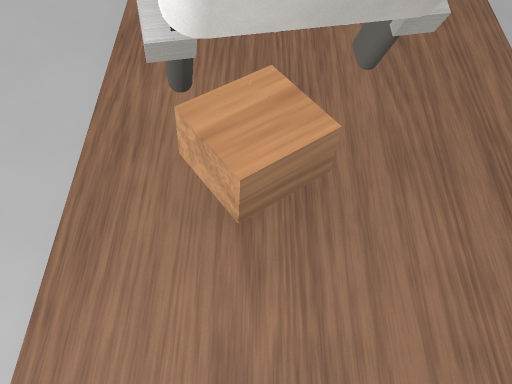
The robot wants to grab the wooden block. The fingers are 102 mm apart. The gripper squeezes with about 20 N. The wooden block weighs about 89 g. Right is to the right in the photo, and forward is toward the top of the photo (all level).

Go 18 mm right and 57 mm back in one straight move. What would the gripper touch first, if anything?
The wooden block
